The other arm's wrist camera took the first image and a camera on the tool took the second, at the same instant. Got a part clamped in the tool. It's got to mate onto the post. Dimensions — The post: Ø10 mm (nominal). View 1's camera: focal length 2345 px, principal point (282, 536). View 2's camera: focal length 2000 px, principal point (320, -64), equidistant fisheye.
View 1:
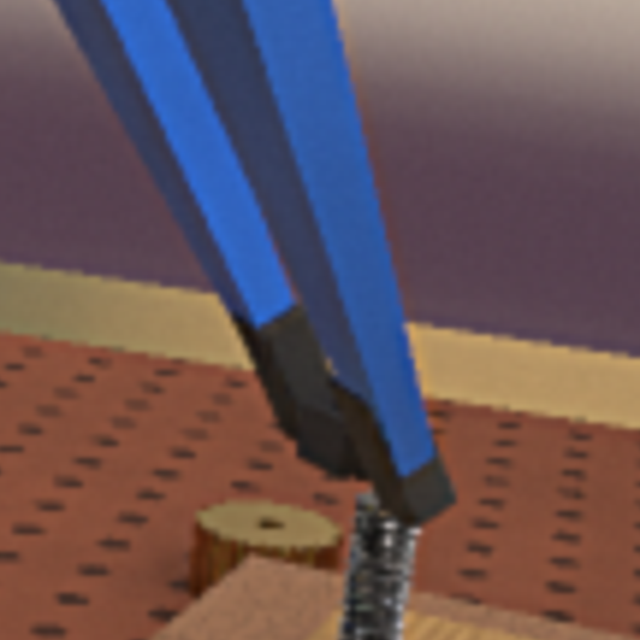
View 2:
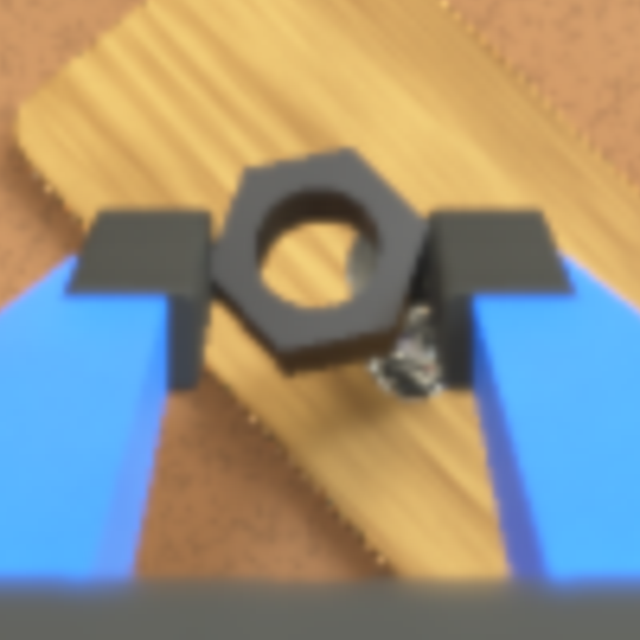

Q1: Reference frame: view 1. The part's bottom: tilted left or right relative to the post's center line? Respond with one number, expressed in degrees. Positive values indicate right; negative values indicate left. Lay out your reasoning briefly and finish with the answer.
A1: Bottom at (355, 464)
10 mm back along its center line: (367, 400)
If it were straight, that would be at (363, 399)
The difference has a component of 3.3 px right
At about 6.87 px/mm, that's 3.3 / 6.87 = 0.5 mm
Its tail end leans asin(0.5 / 10) = 3° that way, so its bottom points left
Answer: -3
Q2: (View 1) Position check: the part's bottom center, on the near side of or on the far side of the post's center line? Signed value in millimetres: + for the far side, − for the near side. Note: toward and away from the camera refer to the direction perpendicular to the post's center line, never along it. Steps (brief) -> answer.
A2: View 1: bottom at (355, 464), post at (389, 500)
View 2: bottom at (322, 278), post at (401, 263)
Let g be the gap along the axis, d the offset away from view 1's camera, and s the offset to the right in view 1
s ≈ -5.6 mm
In view 1 it looks 4.6 mm out along the axis: 0.96 g + 0.29 d = 4.6
In view 2 it looks -6.8 mm across the axis (right is positive): -0.74 d + 0.67 s = -6.8
Solving: g = 3.5 mm, d = 4.1 mm
Answer: 4.1
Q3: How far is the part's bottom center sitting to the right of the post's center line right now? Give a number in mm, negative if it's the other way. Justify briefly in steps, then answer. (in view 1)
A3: Bottom at (355, 464), post at (389, 500)
Gap along the axis ≈ 3.6 mm
Pushed straight on, it lands at (351, 487)
Its miss has a component of 38.6 px left
Scale that way ≈ 6.83 px/mm
Offset = 38.6 / 6.83 = 5.7 mm
Answer: -5.7
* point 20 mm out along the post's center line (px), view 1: (407, 369)
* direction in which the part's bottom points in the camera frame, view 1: [-0.17, 0.93, 0.31]
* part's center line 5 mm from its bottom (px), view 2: (319, 260)
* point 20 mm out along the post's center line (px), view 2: (390, 190)
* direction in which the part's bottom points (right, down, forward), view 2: [0.05, 0.47, 0.88]
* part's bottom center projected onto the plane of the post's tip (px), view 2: (325, 290)
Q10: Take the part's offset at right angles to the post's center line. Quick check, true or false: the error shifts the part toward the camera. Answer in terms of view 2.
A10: True
